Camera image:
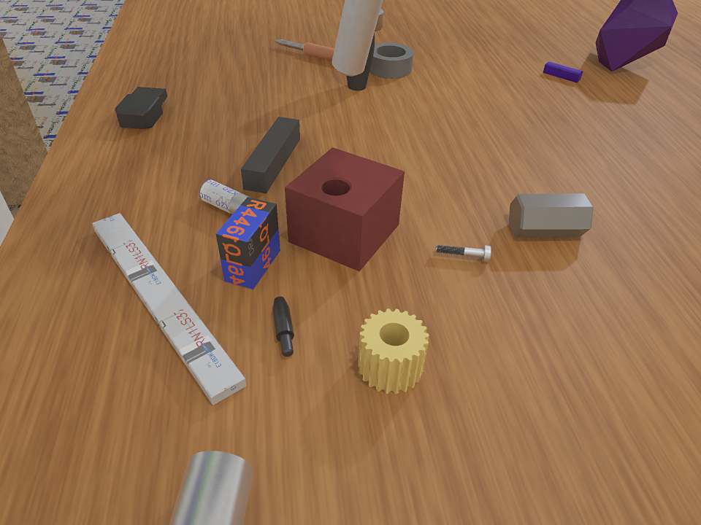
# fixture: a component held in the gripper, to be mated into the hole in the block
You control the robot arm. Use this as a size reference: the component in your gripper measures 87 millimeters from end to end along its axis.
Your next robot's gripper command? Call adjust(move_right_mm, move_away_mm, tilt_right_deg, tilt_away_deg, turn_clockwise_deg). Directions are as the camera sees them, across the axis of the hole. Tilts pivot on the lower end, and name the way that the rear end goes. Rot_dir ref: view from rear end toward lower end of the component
adjust(-4.9, 4.1, -11, 10, 0)
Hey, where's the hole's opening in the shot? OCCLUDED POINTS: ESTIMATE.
(335, 186)
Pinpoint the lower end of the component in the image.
(347, 68)
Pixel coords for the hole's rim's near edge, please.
(335, 194)
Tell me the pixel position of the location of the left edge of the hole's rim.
(321, 185)
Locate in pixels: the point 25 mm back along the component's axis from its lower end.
(359, 17)
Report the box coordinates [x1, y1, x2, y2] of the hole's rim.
[321, 178, 349, 194]
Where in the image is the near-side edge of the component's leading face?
(346, 75)
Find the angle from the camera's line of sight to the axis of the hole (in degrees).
55°
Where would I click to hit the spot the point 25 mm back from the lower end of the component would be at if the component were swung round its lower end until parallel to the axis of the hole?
(348, 11)
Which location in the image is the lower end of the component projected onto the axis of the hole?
(336, 64)
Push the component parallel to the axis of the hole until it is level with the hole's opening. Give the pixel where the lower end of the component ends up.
(344, 190)
